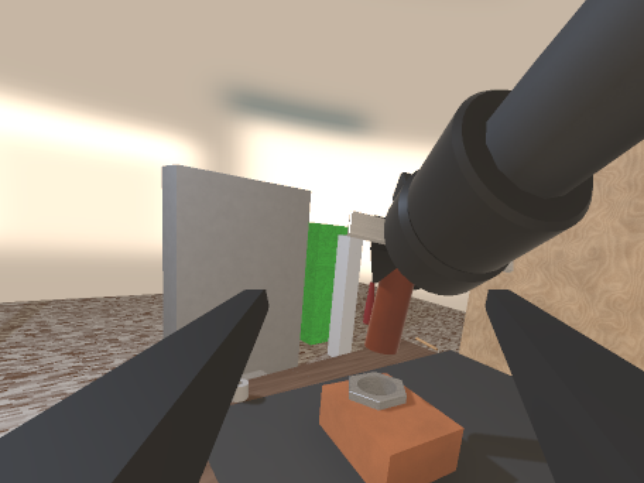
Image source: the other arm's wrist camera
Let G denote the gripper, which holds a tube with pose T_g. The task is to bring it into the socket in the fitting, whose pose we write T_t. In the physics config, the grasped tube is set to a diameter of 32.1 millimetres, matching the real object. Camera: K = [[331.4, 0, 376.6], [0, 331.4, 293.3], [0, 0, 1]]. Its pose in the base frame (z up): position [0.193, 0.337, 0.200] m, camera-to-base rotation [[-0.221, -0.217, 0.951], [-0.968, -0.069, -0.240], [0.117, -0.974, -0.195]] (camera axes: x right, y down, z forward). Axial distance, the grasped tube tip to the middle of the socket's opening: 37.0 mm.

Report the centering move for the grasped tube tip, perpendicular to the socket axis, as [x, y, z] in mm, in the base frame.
[-2.9, 0.0, 0.0]
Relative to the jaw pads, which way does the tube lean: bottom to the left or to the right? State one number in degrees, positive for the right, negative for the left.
0
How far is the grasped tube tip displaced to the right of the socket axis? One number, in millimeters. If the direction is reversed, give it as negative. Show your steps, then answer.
Bottom at (381, 347), socket at (377, 385)
Gap along the axis ≈ 37.0 mm
Pushed straight in, it lands at (376, 384)
Its miss has a component of 0.9 px to the left
Scale that way ≈ 1.05 px/mm
Offset = 0.9 / 1.05 = 0.9 mm
Final answer: -0.9
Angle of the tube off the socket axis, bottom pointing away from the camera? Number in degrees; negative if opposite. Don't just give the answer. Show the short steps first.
If it were straight, the tube would be seen about 70° from end-on
It's seen about 72° from end-on
Its rear end leans 72 - 70 = 2° further from the camera, so its bottom points nearer to the camera
Final answer: -2
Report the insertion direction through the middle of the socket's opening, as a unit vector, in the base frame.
[0.00, 0.00, -1.00]
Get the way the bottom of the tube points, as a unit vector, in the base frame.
[0.00, 0.11, -0.99]
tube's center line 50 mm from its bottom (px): (393, 296)
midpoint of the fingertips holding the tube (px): (392, 284)
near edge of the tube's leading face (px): (380, 353)
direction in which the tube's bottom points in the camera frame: [-0.22, 0.96, 0.17]
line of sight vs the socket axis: 63°
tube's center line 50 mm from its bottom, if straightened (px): (387, 295)
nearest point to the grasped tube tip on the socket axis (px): (381, 348)
